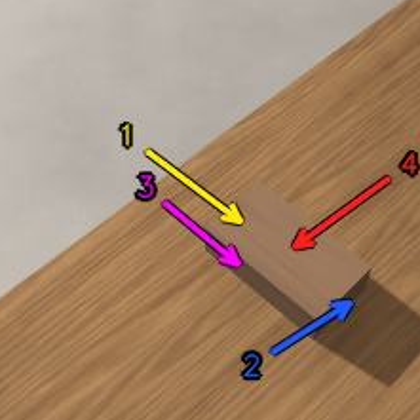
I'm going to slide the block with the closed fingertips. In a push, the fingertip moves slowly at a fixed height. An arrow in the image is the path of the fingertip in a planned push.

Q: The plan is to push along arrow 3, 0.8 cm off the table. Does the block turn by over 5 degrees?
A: Yes.
